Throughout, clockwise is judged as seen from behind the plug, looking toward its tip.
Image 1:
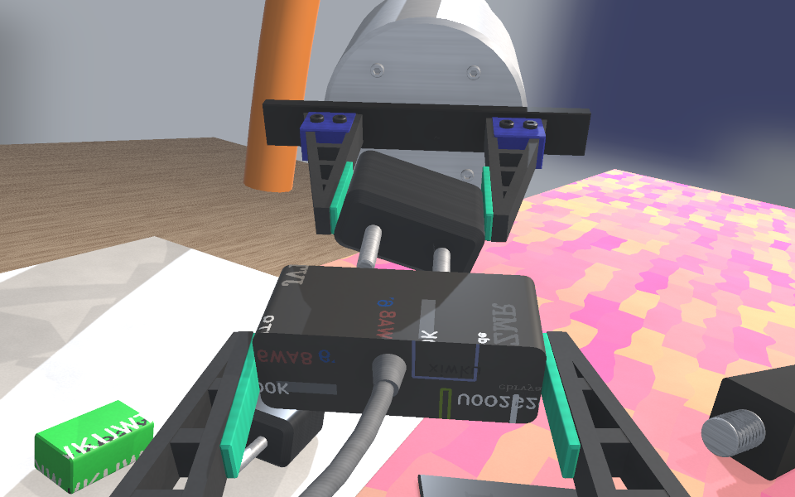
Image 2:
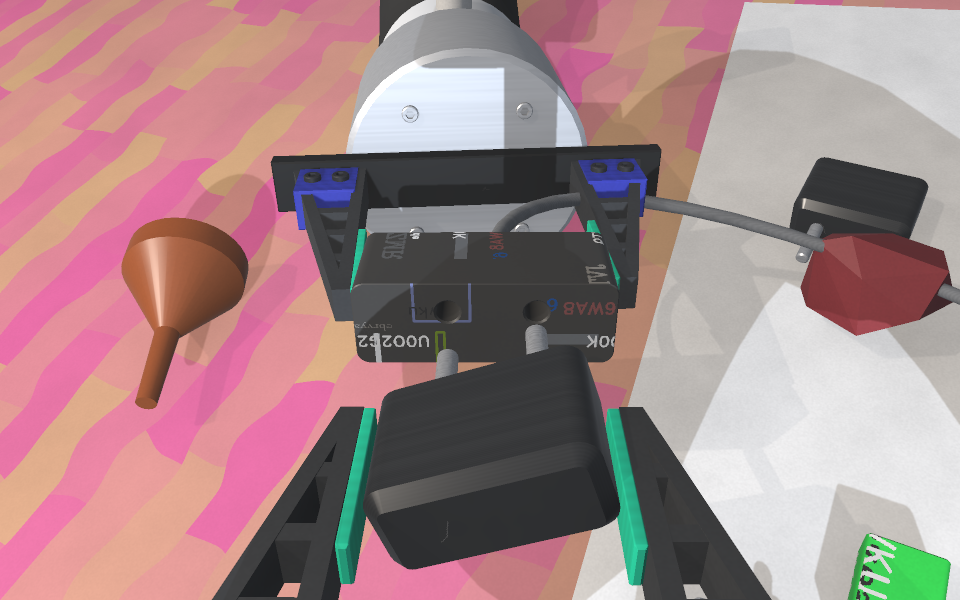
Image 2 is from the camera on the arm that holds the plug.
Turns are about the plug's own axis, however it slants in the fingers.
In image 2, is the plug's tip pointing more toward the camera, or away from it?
away

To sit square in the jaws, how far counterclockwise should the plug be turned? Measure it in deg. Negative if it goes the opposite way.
-18.5
